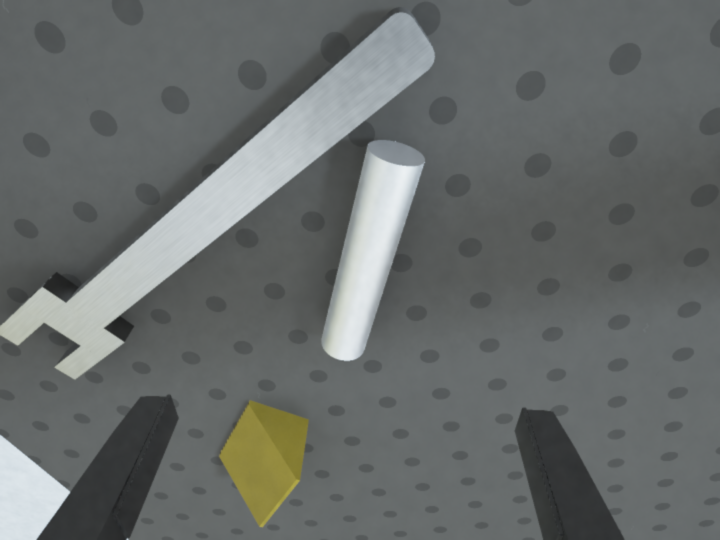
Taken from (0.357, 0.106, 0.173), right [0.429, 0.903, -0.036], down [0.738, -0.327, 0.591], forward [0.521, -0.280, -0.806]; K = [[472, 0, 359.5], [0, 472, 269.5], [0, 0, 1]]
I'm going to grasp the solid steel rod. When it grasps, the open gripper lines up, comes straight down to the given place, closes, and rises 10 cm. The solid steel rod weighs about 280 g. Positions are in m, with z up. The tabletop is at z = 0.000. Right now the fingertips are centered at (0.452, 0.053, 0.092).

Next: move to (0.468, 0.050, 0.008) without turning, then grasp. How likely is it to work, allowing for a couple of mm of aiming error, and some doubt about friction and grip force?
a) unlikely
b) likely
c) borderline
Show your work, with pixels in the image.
Open fingertips: (260, 272) and (475, 278)
Their height above the table: 0.008 m
Way in: clear.
The fingers overlap it by 0.014 m from their tips.
Width at the pads: 0.022 m
Once gripped, the pads press on it about 10° from head-on.
Weight: about 280 g
Center of mass: (365, 262), 0.010 m horizontally from the middle of where it's gripped
The pads can hold that.
Answer: b
